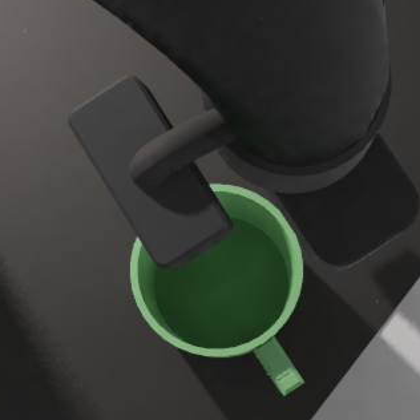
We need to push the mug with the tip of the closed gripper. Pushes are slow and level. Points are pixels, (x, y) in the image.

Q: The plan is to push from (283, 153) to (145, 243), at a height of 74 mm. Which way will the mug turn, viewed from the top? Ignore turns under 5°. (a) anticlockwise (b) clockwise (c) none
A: a
